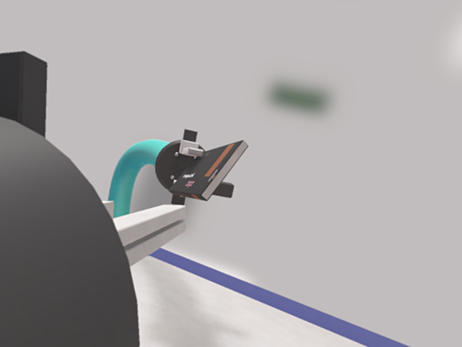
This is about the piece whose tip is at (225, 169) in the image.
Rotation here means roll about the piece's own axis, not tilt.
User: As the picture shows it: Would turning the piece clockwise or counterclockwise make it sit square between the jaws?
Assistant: Counterclockwise
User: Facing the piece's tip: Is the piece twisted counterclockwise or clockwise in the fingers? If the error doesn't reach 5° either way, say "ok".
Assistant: Clockwise
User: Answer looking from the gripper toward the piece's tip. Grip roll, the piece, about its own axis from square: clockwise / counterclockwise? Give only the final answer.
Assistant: Counterclockwise
